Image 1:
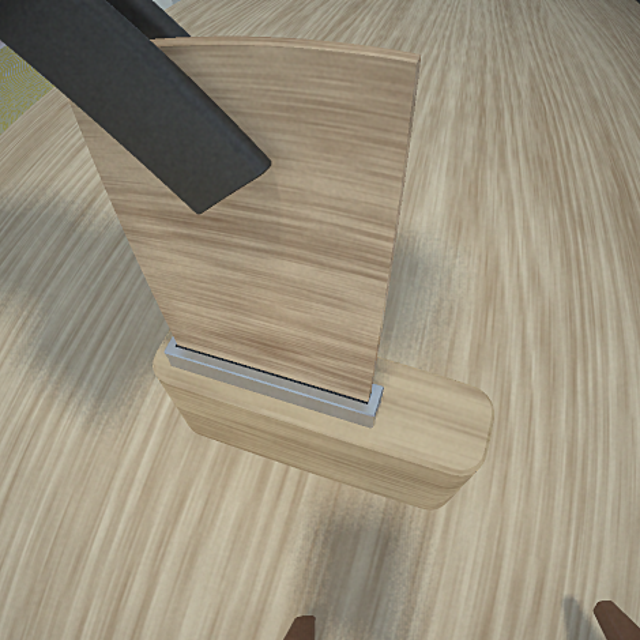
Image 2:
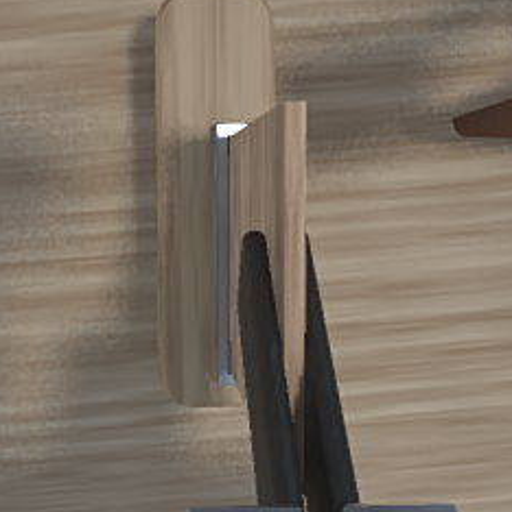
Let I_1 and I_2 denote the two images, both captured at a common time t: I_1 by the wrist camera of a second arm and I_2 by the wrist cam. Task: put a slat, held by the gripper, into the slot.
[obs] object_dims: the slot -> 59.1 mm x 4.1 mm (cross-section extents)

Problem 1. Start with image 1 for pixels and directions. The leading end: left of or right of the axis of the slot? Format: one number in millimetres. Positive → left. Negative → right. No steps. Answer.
-0.3
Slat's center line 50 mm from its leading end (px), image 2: (261, 275)
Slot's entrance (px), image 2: (236, 256)
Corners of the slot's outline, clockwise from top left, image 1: (181, 335), (372, 391), (367, 404), (174, 346)
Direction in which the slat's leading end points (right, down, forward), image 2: [-0.02, -0.11, 0.99]
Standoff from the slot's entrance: 0.2 mm
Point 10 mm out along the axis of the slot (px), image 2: (240, 259)
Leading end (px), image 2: (236, 255)
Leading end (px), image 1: (269, 367)
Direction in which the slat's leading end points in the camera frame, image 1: [0.02, 0.43, 0.90]
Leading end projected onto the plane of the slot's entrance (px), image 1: (269, 367)

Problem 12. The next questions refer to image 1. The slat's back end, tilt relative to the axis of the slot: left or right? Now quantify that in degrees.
0°
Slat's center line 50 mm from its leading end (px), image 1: (241, 235)
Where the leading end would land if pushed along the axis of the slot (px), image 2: (236, 255)
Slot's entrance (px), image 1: (268, 367)
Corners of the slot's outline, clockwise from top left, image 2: (228, 134), (244, 134), (245, 374), (228, 374)
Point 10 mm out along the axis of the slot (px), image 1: (263, 348)
